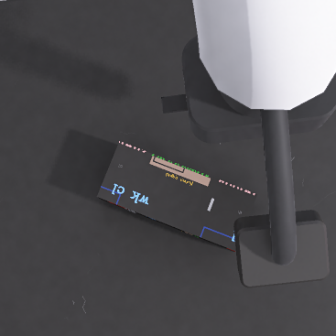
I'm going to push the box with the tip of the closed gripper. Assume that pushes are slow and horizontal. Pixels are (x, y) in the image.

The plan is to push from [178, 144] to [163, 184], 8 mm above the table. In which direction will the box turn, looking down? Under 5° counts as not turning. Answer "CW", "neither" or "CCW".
CCW

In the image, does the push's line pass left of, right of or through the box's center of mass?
Left of it

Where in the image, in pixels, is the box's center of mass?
[177, 197]
